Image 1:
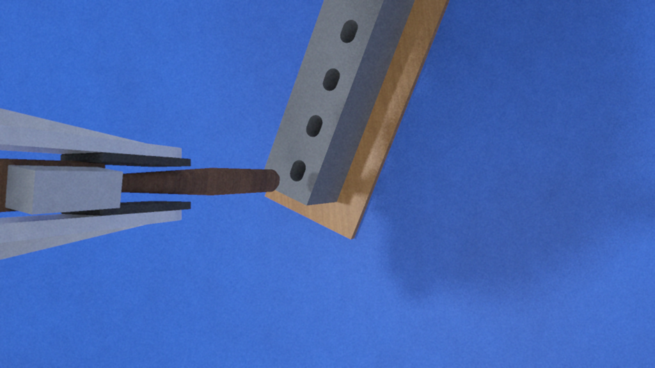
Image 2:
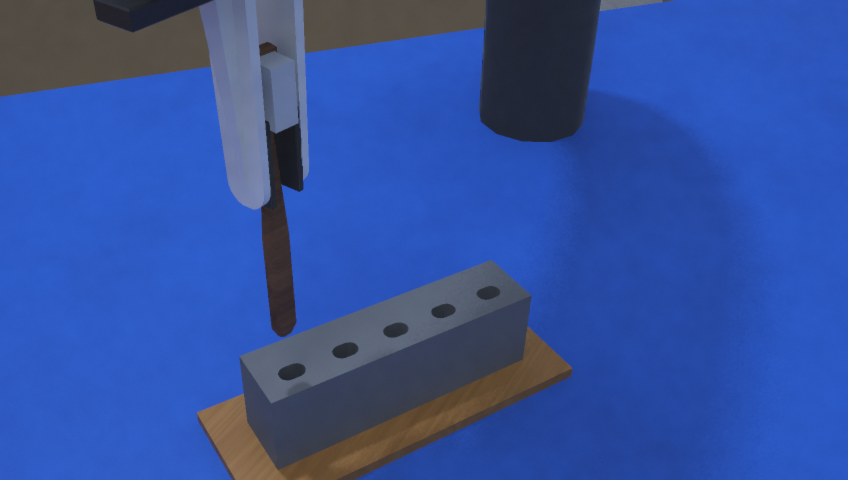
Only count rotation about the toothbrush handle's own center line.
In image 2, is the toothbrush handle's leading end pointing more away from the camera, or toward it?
Away
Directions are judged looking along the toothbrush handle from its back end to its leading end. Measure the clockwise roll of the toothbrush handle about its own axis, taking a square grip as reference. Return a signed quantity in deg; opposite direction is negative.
8
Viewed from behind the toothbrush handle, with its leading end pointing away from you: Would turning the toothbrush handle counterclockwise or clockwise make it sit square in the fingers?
Counterclockwise
